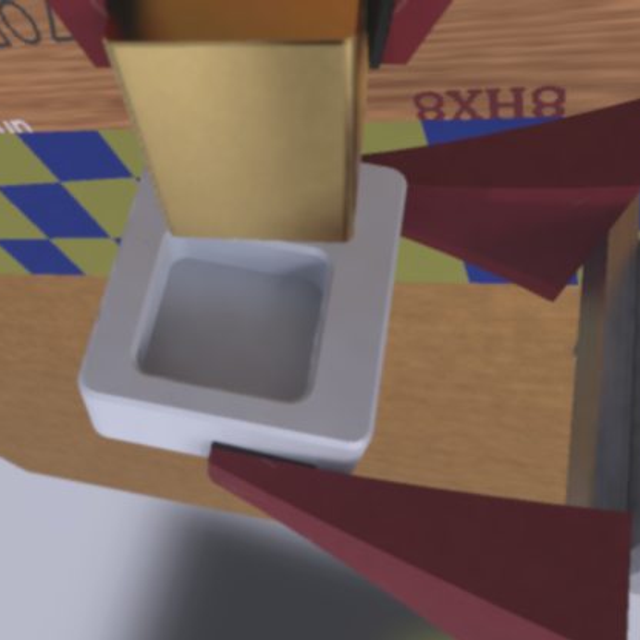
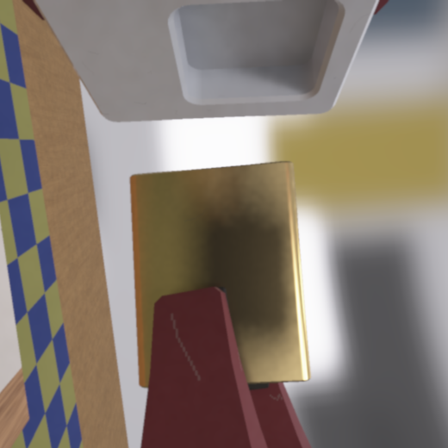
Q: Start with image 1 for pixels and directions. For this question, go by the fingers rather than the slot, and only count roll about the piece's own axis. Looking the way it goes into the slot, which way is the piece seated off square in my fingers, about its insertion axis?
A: Clockwise

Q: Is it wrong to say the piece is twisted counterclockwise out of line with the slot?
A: No

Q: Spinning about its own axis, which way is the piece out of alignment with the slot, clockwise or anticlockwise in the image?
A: It's out anticlockwise.

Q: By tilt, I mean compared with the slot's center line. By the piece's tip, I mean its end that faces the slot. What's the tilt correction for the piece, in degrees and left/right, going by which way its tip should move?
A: 9° left

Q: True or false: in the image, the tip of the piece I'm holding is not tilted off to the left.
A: True

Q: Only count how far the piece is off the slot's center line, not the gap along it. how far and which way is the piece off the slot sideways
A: 3.1 mm right

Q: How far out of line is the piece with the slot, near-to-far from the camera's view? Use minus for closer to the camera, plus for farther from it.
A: +6.7 mm

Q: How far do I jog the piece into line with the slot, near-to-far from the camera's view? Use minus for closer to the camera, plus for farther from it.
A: -6.7 mm
